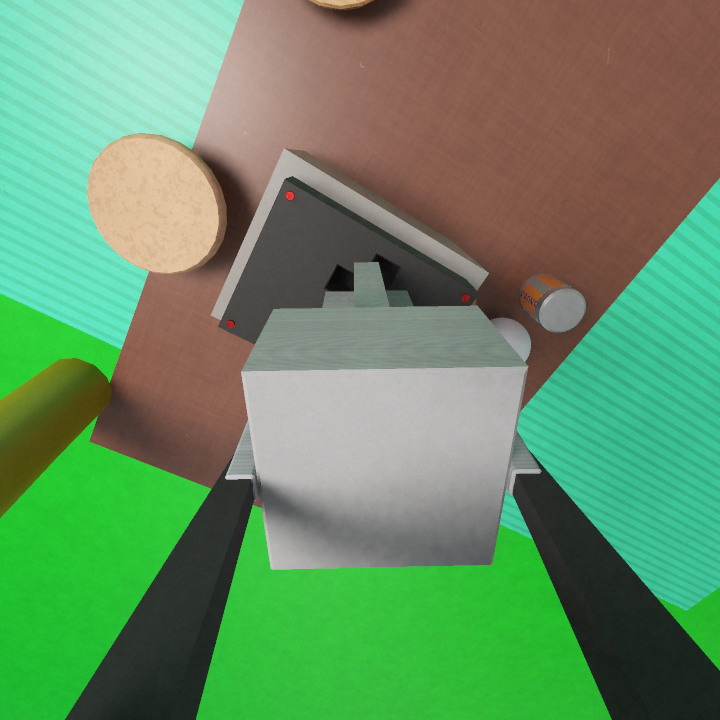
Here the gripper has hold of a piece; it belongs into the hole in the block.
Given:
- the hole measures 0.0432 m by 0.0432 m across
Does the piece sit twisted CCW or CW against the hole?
It sits twisted 30.2° CCW.
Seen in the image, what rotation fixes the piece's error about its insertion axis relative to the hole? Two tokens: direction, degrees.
clockwise 30.2
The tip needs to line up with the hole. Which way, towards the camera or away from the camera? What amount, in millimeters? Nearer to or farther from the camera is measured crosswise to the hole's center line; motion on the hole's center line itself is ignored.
Towards, 0.6 mm
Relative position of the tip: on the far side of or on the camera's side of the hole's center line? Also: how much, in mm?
Far side, 0.6 mm
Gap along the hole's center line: 7.7 mm
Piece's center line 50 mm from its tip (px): (370, 340)
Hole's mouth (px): (367, 296)
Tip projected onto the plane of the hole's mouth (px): (365, 298)
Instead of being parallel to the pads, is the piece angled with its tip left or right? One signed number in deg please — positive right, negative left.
0.0
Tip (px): (366, 302)
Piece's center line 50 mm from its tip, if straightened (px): (370, 340)
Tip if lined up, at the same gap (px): (368, 301)
